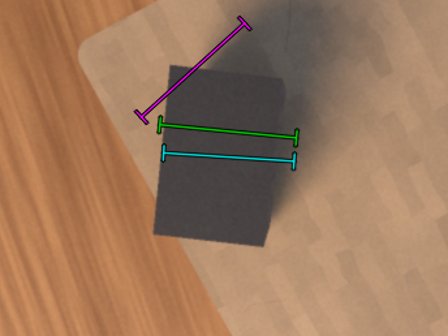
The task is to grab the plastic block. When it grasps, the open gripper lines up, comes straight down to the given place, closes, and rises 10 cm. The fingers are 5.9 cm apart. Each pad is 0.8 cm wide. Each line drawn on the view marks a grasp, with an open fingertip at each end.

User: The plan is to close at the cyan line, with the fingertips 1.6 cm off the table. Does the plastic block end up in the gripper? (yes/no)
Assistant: yes
